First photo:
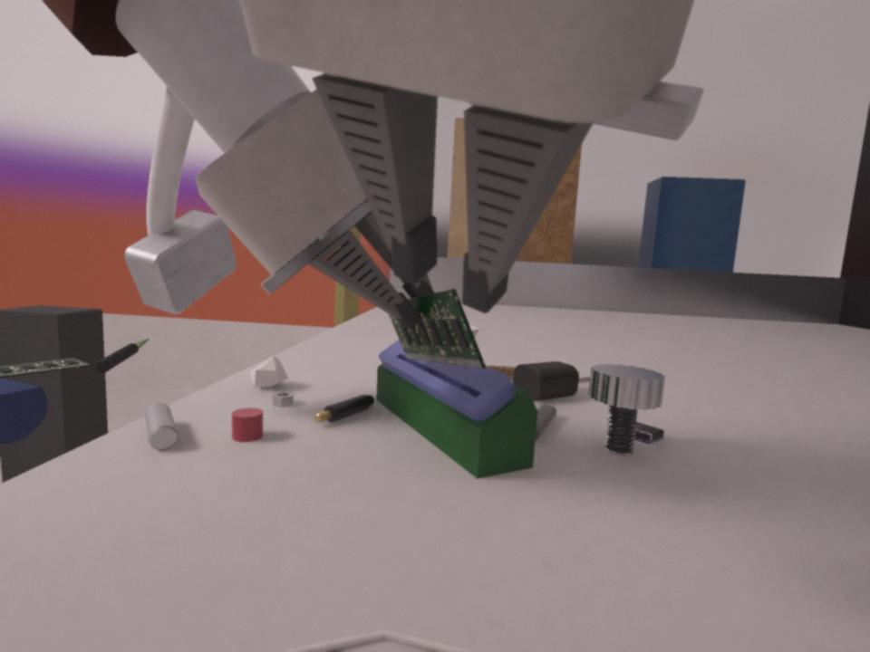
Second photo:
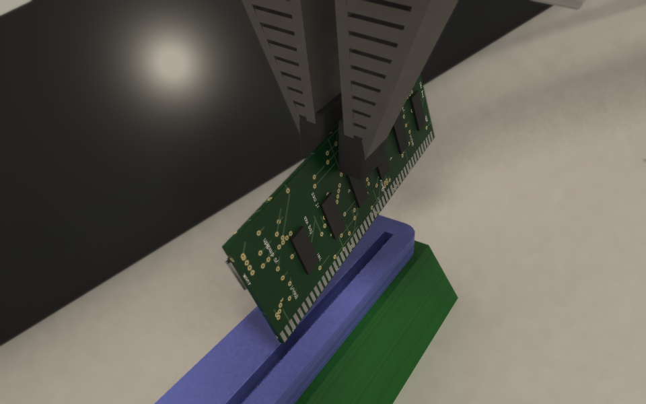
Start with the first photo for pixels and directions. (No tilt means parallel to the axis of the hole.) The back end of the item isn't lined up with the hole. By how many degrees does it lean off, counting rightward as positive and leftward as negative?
+7°
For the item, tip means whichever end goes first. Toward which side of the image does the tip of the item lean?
Left
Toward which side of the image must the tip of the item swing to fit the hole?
Right
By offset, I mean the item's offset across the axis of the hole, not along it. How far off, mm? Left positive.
-6 mm
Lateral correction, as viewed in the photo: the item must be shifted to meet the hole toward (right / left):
Left
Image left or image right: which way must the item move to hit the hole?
Image left
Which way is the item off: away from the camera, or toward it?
toward
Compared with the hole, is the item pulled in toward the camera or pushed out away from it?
Pulled in
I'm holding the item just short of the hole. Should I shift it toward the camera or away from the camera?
I should shift it away from the camera.
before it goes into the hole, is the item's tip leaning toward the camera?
yes
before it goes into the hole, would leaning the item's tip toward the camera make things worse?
yes
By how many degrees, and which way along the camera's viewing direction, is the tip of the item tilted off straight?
14° toward the camera
